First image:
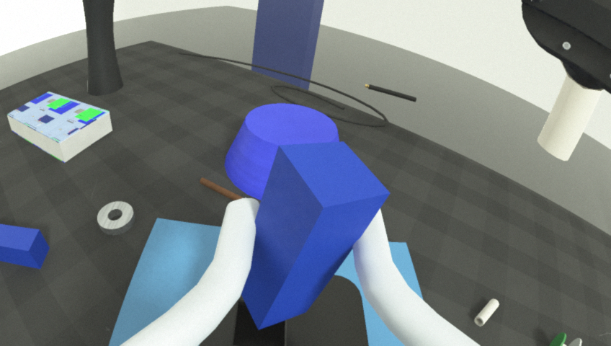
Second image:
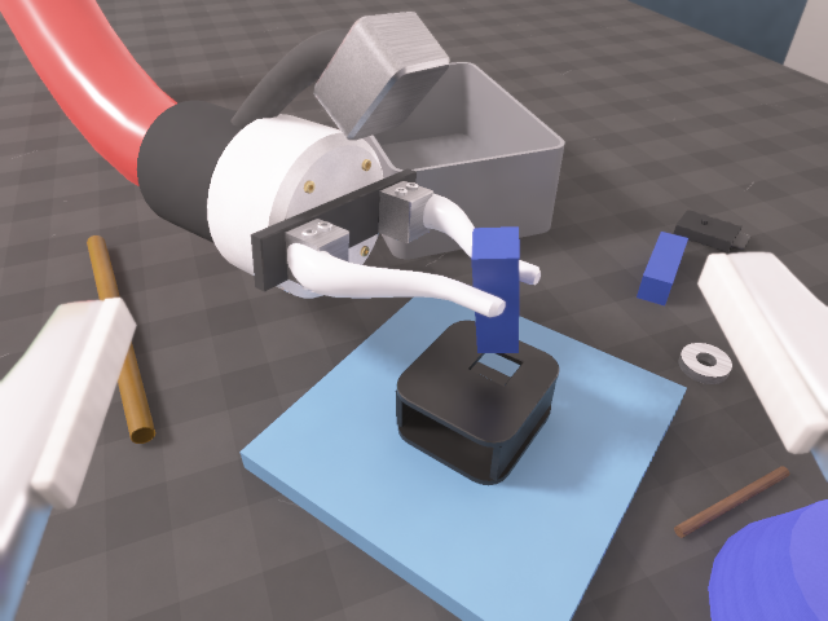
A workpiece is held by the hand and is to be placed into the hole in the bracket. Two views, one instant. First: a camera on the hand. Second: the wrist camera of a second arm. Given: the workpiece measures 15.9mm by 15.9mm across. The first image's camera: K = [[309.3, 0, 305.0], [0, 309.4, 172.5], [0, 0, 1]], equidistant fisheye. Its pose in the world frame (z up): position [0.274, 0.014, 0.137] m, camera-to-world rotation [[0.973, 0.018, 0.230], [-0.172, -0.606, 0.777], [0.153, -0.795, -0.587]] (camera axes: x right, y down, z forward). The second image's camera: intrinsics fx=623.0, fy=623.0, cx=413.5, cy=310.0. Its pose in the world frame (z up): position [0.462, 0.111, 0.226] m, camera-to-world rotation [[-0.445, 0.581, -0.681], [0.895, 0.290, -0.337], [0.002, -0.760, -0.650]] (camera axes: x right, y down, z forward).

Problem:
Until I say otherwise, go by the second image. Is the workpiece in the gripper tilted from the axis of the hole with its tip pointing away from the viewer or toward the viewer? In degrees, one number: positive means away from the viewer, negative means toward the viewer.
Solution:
+8
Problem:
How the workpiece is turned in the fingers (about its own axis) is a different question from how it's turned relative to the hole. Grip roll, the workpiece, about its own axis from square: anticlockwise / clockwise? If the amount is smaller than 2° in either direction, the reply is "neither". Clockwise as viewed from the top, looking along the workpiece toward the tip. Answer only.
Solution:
Anticlockwise
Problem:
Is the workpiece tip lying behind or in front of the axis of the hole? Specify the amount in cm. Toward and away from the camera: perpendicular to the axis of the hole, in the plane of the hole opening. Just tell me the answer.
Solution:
0.2 cm in front
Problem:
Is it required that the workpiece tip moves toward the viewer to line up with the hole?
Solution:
No
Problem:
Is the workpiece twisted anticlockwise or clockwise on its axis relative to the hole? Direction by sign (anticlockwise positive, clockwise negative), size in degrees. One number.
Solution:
+30
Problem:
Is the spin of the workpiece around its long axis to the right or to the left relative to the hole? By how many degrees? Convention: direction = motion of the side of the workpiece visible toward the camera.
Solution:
30° right
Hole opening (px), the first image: (260, 324)
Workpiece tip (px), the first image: (270, 298)
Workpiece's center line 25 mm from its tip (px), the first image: (295, 250)
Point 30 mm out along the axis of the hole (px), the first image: (265, 276)
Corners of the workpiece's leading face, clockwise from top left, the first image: (235, 282), (281, 270), (306, 312), (258, 329)
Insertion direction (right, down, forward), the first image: [-0.15, 0.80, 0.59]
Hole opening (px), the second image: (495, 364)
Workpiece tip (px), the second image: (498, 337)
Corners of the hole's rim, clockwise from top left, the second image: (488, 345), (523, 361), (503, 385), (468, 368)
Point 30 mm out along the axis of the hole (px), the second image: (502, 310)
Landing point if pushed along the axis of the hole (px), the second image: (494, 368)
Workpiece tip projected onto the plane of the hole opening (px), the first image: (267, 323)
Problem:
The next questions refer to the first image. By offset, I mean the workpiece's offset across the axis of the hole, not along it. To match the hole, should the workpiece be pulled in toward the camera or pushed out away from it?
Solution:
Pulled in
